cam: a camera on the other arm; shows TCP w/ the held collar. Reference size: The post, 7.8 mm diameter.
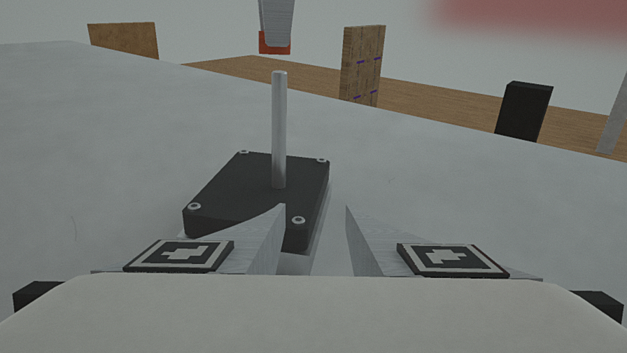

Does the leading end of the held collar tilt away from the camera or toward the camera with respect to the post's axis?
toward
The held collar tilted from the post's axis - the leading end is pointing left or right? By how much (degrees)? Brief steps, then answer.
Leading end at [274, 54]
10 mm back along its center line: [274, 32]
If it were straight, that would be at [274, 32]
The difference has a component of 0.0 px right
At about 2.08 px/mm, that's 0.0 / 2.08 = 0.0 mm
Its top leans asin(0.0 / 10) = 0° that way
Answer: 0 degrees
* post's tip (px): [279, 71]
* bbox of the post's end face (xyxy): [272, 70, 286, 72]
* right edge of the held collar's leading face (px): [290, 54]
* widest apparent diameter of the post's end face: 13 px
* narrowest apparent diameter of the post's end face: 3 px
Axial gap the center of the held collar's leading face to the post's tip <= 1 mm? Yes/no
no
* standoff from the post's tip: 7.8 mm
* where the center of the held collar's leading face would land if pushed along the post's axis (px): [274, 70]
